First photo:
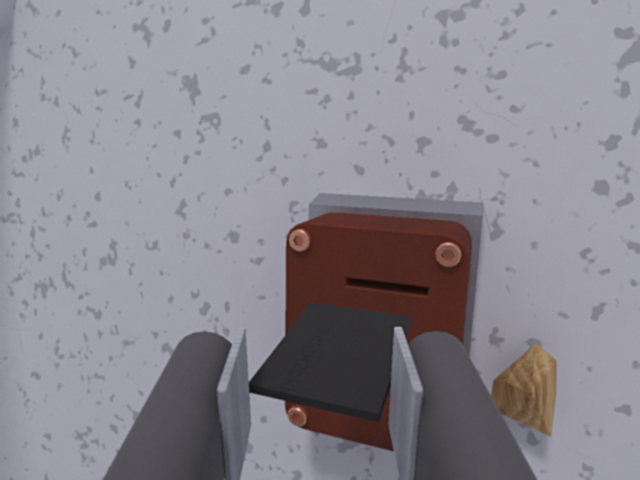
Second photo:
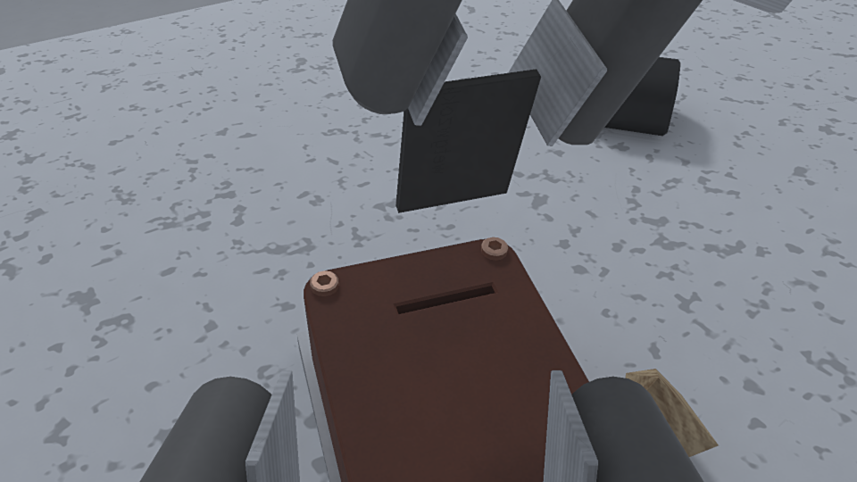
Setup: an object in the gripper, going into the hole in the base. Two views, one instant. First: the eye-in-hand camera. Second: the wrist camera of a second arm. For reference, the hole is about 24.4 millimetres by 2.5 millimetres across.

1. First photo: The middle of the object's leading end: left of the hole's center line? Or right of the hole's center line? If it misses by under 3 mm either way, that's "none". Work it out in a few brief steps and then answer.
Leading end at (359, 312), hole at (385, 286)
Gap along the axis ≈ 29.3 mm
Pushed straight in, it lands at (386, 279)
Its miss has a component of 0.6 px right
Scale that way ≈ 3.39 px/mm
Offset = 0.6 / 3.39 = 0.2 mm
Final answer: none

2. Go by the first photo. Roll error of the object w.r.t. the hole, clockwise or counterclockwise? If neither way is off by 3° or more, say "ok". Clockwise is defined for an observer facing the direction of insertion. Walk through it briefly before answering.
Across its leading end, its midline runs from (311, 305) to (411, 320)
Matched to the hole, that would run from (311, 305) to (411, 320)
So it's rolled about 0°
Final answer: ok

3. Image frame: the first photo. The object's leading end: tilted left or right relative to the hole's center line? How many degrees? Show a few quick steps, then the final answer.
Leading end at (359, 312)
30 mm back along its center line: (313, 395)
If it were straight, that would be at (313, 369)
The difference has a component of 0.4 px left
At about 5.49 px/mm, that's 0.4 / 5.49 = 0.1 mm
Its rear end leans asin(0.1 / 30) = 0° that way
Final answer: 0°

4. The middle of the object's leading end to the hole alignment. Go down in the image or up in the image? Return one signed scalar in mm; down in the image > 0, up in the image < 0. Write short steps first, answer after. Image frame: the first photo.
Leading end at (359, 312), hole at (385, 286)
Gap along the axis ≈ 29.3 mm
Pushed straight in, it lands at (386, 279)
Its miss has a component of 7.0 px up in the image
Scale that way ≈ 3.29 px/mm
Offset = 7.0 / 3.29 = 2.1 mm
Final answer: 2.1

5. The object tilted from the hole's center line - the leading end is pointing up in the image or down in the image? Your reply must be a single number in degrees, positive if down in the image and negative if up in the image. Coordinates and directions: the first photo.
-10

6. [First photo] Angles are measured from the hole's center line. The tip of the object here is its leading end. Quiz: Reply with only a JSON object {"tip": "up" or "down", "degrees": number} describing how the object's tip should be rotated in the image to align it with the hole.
{"tip": "down", "degrees": 10}
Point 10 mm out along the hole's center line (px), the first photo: (377, 296)
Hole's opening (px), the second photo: (446, 298)
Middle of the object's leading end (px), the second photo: (452, 199)
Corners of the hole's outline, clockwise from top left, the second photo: (395, 305), (491, 284), (495, 291), (398, 313)
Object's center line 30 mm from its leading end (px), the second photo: (473, 89)
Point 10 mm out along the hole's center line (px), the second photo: (449, 269)
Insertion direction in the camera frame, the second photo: [-0.03, 0.71, 0.71]
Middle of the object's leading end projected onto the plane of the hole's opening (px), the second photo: (443, 291)
